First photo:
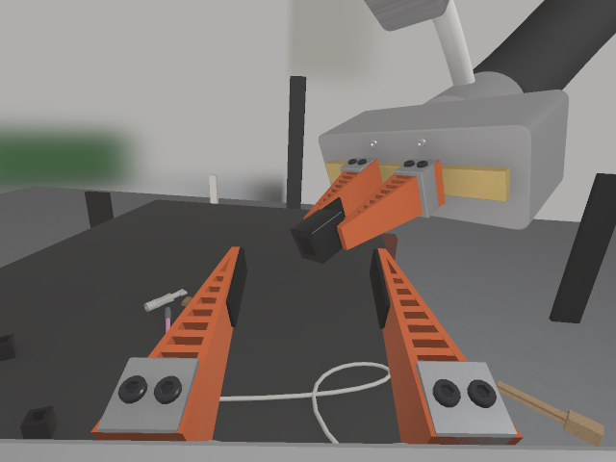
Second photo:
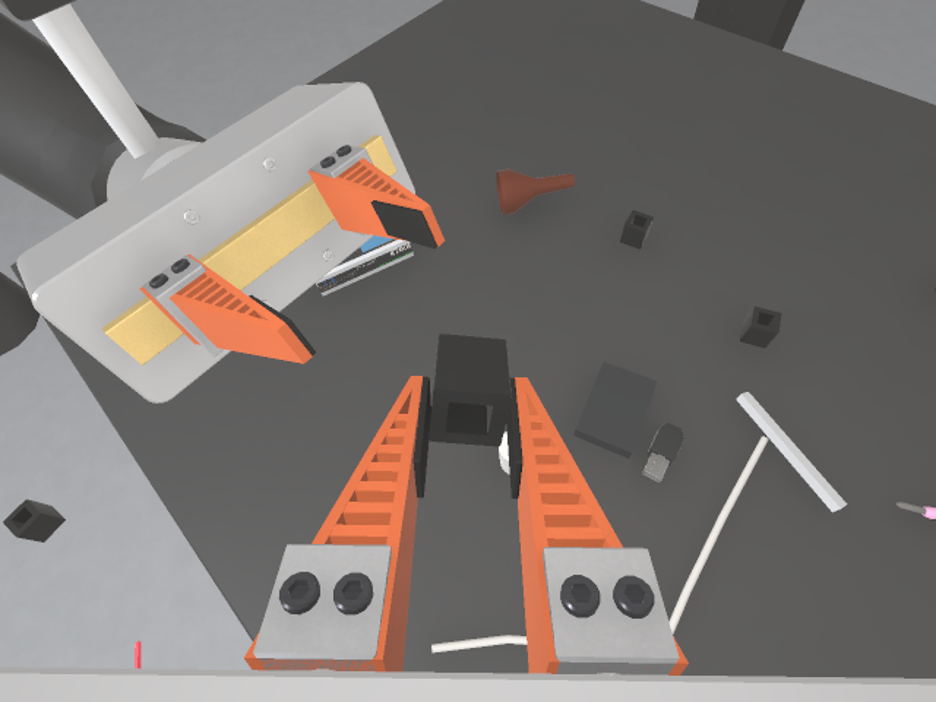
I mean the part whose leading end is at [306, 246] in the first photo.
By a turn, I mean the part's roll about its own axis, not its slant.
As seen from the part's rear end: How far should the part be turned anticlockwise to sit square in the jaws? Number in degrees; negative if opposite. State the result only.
+5.7
